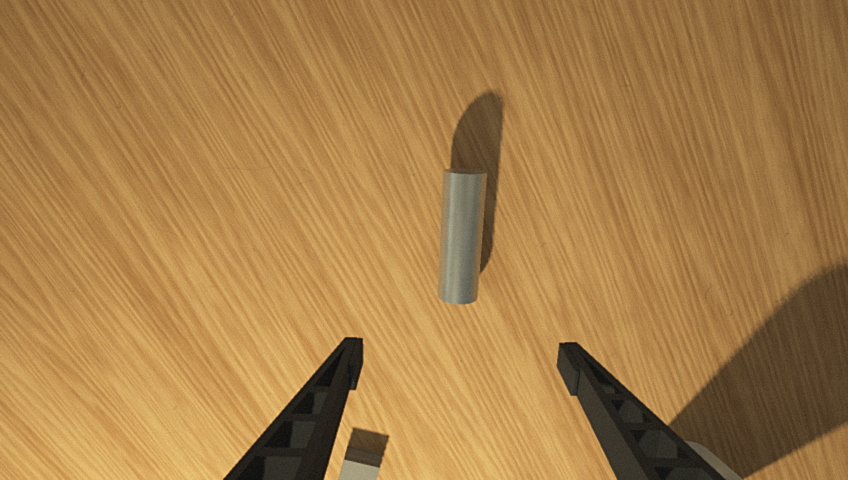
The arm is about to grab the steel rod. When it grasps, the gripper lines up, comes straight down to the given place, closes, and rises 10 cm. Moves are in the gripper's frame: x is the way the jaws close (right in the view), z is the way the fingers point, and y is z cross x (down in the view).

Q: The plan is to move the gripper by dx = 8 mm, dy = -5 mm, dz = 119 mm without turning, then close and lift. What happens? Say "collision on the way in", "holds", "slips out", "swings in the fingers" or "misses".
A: holds

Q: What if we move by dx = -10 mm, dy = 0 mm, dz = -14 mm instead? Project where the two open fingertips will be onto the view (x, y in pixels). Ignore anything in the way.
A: (321, 374) and (536, 379)

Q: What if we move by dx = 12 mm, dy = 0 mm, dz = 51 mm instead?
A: (409, 287) and (551, 290)
